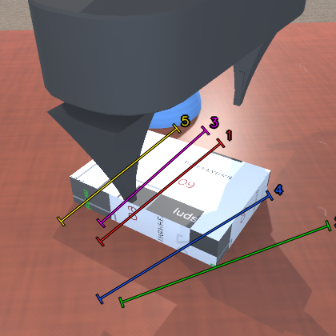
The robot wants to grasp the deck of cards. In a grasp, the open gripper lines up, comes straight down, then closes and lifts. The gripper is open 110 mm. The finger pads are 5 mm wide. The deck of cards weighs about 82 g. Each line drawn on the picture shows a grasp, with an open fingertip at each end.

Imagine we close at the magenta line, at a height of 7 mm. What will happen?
It's held firmly, and lifts cleanly.
